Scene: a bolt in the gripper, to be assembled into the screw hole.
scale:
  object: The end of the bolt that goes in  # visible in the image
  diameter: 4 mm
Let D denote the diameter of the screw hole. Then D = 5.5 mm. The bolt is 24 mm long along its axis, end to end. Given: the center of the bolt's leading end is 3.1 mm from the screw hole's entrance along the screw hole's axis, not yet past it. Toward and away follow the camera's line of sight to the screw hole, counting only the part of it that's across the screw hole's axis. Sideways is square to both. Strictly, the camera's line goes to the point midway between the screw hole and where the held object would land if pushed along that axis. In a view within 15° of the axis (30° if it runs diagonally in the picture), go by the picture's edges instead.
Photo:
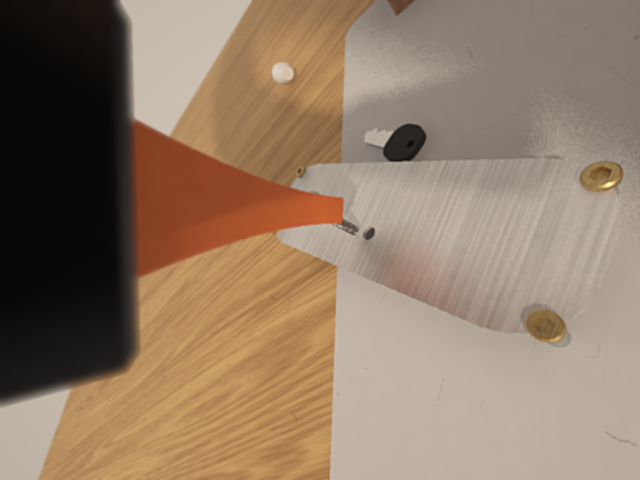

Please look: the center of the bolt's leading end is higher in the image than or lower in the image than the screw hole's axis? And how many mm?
Lower, 2.2 mm
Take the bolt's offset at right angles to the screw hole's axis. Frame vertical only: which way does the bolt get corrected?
Toward the top
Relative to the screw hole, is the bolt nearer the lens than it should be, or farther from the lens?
Farther
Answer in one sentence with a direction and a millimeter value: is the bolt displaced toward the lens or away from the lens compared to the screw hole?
It is displaced 3.6 mm away from the lens.
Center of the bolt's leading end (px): (355, 231)
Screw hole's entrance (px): (368, 233)
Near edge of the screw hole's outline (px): (373, 235)
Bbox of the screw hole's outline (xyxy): [363, 226, 375, 239]
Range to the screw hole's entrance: 10.6 cm
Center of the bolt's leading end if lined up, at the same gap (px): (364, 229)
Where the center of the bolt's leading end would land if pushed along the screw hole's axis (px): (360, 234)
